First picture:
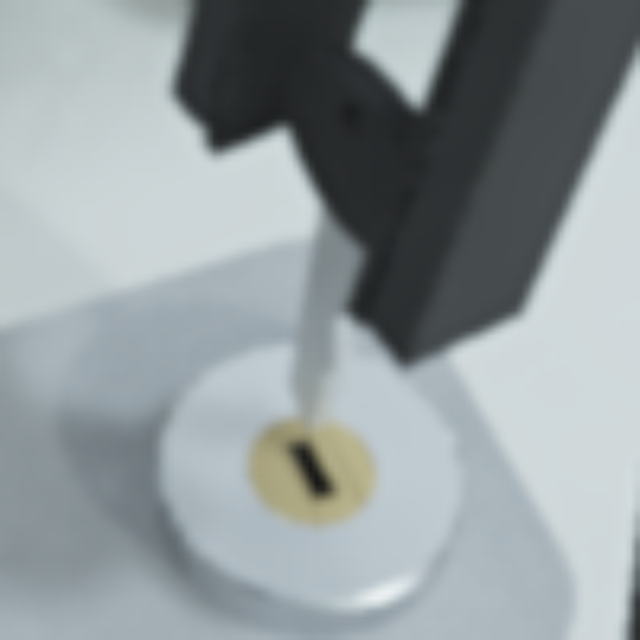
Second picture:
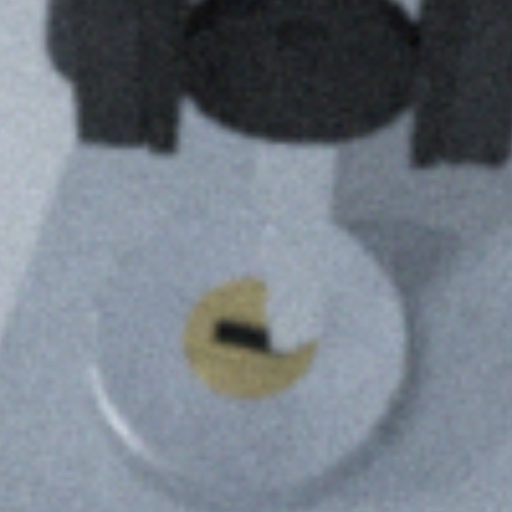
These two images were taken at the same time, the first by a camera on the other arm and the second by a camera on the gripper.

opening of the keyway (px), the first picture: (311, 469)
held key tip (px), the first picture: (314, 419)
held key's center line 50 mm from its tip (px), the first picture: (375, 98)
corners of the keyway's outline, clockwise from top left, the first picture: (283, 445), (308, 437), (340, 494), (314, 503)
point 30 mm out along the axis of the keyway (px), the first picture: (353, 291)
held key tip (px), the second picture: (281, 339)
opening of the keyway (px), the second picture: (250, 337)
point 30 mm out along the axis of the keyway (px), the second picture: (257, 158)
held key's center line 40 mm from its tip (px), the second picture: (299, 77)
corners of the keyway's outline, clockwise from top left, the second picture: (218, 317), (289, 332), (282, 357), (210, 342)
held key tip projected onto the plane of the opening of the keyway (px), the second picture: (280, 358)
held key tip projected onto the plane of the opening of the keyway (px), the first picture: (310, 438)
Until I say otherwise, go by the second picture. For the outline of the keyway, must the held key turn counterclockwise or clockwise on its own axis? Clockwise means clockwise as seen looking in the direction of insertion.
clockwise
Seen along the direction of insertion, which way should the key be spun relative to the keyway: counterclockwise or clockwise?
It should be spun clockwise.
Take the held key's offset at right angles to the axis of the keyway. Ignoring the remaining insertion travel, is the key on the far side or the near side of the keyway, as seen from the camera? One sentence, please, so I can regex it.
It is on the near side.
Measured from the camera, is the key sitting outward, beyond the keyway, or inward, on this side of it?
Inward
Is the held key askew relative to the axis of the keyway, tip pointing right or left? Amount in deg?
0°
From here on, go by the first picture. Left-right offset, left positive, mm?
1 mm
